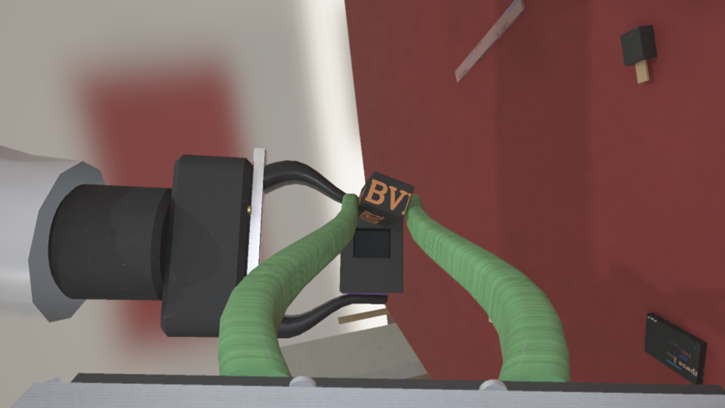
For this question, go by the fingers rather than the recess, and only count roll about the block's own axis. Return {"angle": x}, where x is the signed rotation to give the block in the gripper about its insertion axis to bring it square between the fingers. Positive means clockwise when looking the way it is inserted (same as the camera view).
{"angle": -19}
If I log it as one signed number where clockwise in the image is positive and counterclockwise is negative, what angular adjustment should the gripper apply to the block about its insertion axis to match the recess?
-19°
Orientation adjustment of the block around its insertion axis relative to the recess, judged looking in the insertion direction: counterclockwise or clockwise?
counterclockwise
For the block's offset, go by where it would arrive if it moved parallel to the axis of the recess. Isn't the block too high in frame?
Yes
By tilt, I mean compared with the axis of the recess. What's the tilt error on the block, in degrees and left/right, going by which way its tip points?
8° left
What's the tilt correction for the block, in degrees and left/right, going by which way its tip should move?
8° right
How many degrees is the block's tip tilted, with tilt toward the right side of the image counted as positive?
-8°
